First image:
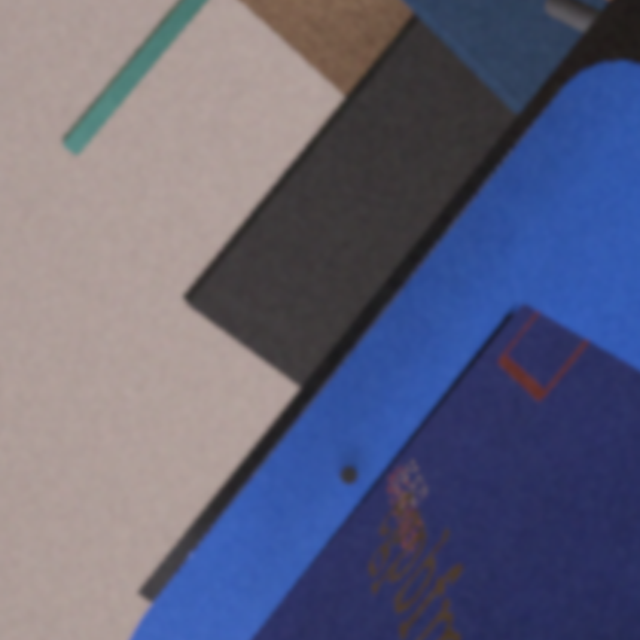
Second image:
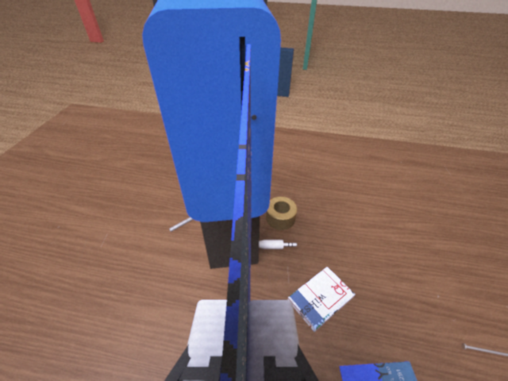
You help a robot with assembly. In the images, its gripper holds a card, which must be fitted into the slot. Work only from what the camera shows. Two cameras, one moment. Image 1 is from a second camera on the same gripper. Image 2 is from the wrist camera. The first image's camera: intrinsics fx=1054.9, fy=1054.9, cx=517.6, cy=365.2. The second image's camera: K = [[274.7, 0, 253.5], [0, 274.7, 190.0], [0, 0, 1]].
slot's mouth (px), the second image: (244, 117)
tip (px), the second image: (249, 129)
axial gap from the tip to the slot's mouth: 9 mm
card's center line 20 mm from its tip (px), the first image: (377, 572)
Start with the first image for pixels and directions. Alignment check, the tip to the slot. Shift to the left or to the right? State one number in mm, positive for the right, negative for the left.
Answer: +1
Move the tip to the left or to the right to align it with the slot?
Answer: right
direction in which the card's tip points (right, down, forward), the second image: [0.00, -0.64, 0.77]
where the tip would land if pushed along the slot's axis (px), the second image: (247, 116)
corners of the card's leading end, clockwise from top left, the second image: (247, 49), (250, 49), (251, 186), (249, 186)
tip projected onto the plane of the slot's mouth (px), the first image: (364, 492)
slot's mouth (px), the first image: (374, 494)
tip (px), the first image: (365, 504)
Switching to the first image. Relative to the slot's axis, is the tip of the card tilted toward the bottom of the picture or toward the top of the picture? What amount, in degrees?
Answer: 8 deg up
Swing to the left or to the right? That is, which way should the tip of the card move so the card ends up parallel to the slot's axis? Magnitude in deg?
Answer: 2 deg right
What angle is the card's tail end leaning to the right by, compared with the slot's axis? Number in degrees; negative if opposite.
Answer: +2
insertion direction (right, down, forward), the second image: [-0.12, -0.71, 0.70]
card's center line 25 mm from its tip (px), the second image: (248, 171)
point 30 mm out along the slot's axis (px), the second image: (253, 170)
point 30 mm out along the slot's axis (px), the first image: (383, 545)
